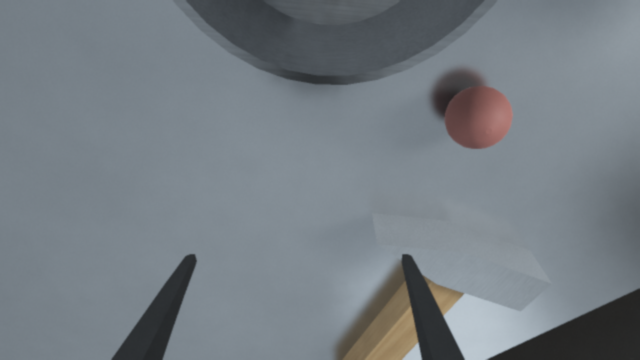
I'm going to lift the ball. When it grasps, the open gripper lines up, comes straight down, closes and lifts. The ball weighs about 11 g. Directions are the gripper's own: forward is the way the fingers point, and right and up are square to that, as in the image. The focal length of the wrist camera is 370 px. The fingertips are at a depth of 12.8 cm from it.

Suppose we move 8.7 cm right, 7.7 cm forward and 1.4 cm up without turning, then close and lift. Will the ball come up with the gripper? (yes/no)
no

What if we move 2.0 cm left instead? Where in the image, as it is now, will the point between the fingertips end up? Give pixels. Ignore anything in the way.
(241, 257)

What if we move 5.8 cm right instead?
(467, 257)

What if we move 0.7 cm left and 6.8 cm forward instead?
(292, 159)

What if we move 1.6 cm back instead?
(295, 293)

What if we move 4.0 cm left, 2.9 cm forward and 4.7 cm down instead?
(224, 284)

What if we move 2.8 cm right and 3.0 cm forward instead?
(369, 205)

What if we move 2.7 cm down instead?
(301, 309)
